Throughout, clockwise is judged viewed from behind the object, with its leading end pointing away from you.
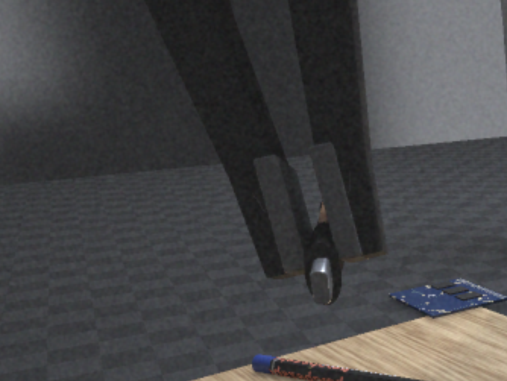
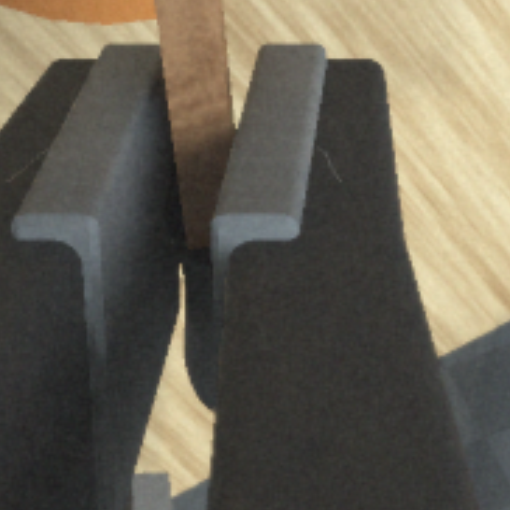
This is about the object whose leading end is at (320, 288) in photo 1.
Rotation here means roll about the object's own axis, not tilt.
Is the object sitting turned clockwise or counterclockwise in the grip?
Counterclockwise
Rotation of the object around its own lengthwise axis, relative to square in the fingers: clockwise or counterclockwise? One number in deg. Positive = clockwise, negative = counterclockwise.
-9
